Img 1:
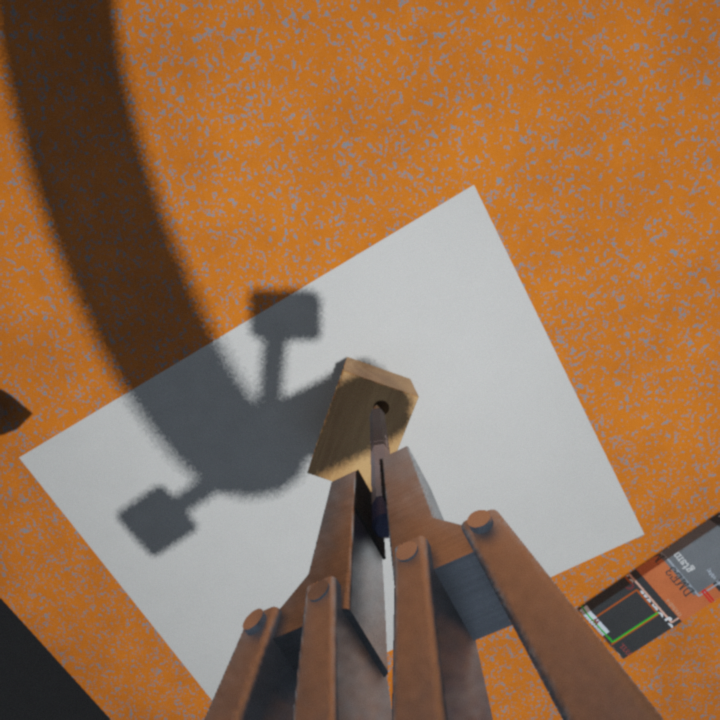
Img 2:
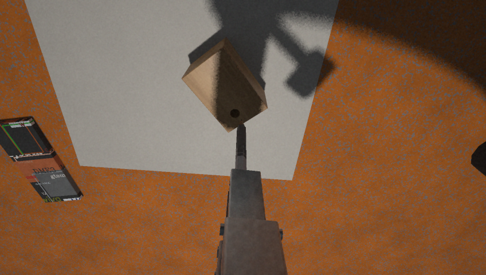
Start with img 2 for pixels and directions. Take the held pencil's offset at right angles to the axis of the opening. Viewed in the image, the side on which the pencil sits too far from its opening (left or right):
Right
